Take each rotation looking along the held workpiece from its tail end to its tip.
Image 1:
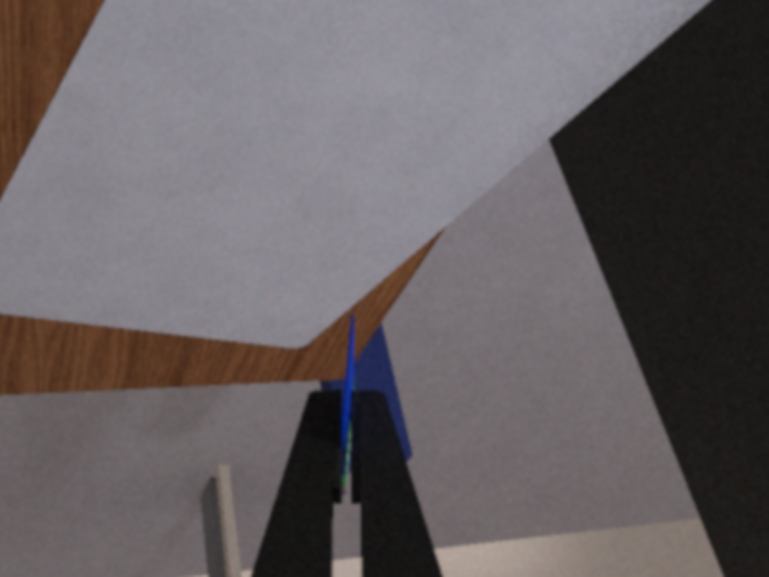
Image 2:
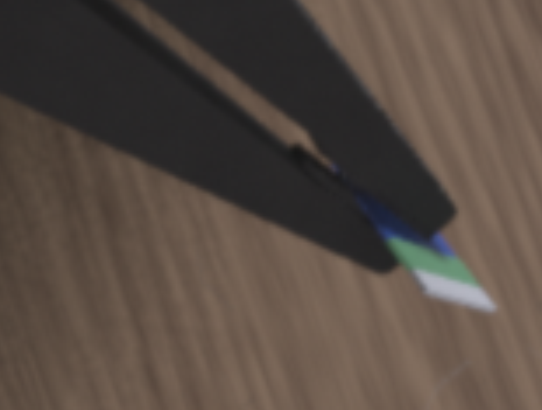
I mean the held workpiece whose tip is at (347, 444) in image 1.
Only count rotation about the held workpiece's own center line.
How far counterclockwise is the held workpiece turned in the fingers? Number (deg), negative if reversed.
-5
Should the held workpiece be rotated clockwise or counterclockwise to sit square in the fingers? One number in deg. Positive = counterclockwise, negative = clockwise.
5
